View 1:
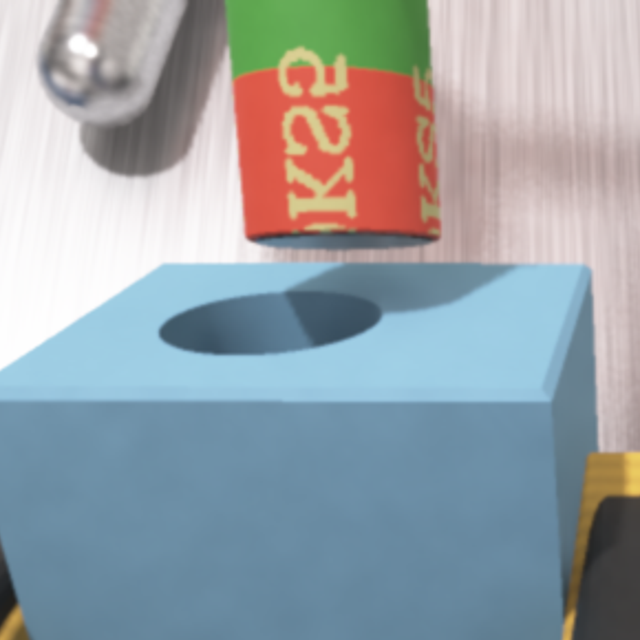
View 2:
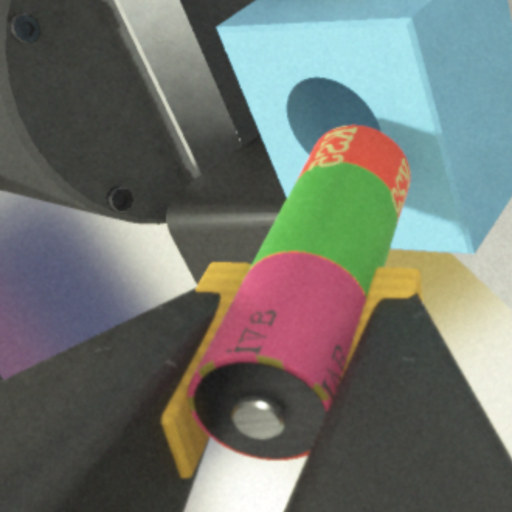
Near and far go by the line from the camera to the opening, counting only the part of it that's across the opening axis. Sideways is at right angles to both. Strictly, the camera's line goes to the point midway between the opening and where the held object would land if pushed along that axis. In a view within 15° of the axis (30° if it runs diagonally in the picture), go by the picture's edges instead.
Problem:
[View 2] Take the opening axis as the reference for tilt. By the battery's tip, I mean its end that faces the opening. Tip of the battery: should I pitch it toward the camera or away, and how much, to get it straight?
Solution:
Toward, 16°
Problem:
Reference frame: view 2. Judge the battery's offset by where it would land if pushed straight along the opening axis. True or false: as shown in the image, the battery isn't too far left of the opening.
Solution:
True
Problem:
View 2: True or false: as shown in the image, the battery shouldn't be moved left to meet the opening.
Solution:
False
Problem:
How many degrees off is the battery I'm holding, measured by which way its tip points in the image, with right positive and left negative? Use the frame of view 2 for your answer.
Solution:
-9°
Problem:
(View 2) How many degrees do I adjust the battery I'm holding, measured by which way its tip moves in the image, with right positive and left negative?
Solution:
9°
